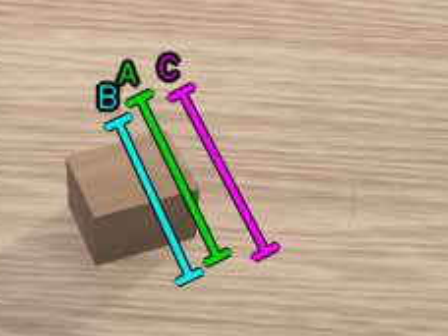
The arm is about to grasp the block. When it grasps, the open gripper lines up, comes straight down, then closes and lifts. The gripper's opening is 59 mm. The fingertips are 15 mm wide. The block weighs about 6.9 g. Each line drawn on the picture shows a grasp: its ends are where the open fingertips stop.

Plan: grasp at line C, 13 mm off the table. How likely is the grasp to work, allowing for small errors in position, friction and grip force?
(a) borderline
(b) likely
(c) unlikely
c
